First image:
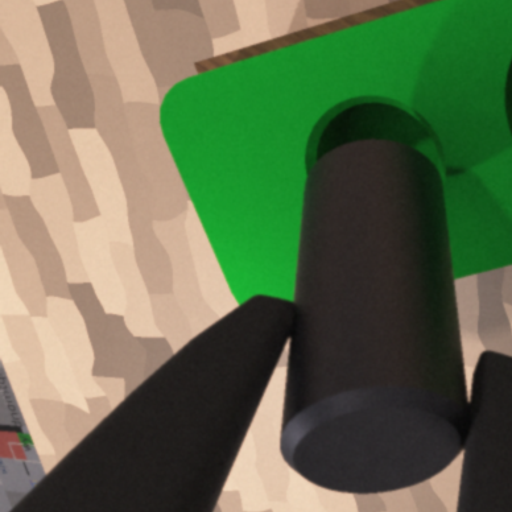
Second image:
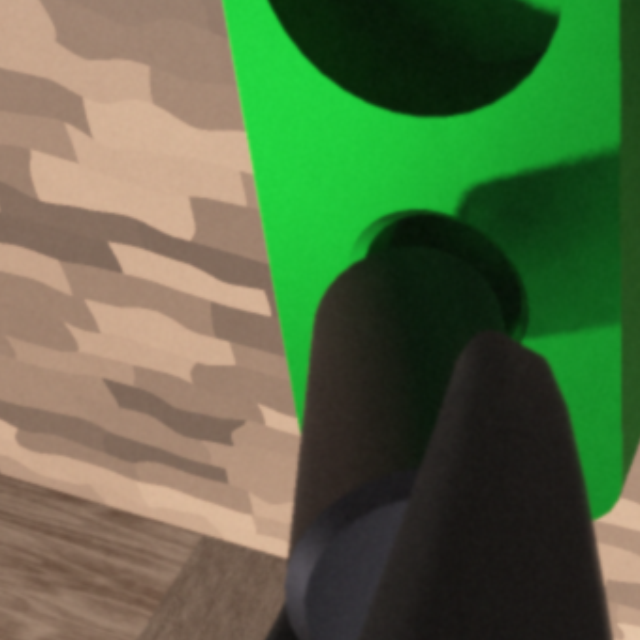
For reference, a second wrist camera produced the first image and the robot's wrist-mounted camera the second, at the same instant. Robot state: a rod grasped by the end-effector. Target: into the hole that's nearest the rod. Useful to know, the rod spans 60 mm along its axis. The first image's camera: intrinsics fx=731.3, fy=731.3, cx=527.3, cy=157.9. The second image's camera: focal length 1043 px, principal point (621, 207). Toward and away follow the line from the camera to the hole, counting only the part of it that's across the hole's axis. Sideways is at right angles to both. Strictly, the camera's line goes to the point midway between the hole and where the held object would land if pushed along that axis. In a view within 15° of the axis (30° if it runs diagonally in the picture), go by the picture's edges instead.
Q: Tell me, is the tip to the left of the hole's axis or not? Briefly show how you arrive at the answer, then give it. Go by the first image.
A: Tip at (375, 186), hole at (375, 165)
Gap along the axis ≈ 13.7 mm
Pushed straight in, it lands at (389, 168)
Its miss has a component of 14.6 px to the right
Scale that way ≈ 4.32 px/mm
Offset = 14.6 / 4.32 = 3.4 mm
=> No
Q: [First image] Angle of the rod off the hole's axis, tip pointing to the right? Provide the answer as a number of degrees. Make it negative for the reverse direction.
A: -12
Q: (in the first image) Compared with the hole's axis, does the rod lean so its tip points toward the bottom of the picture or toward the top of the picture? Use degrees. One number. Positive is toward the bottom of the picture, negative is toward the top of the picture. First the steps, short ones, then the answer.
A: Tip at (375, 186)
50 mm back along its center line: (377, 395)
If it were straight, that would be at (288, 292)
The difference has a component of 120.0 px toward the bottom of the picture
At about 5.88 px/mm, that's 120.0 / 5.88 = 20.4 mm
Its back end leans asin(20.4 / 50) = 24° that way, so its tip points toward the top of the picture
=> -24
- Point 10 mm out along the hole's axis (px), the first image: (363, 178)
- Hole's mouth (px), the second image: (436, 296)
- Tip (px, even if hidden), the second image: (408, 325)
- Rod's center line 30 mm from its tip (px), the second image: (416, 433)
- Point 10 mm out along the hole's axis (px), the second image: (411, 328)
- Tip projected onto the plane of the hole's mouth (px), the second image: (443, 281)
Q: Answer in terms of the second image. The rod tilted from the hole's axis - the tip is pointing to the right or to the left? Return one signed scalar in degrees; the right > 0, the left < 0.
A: -18
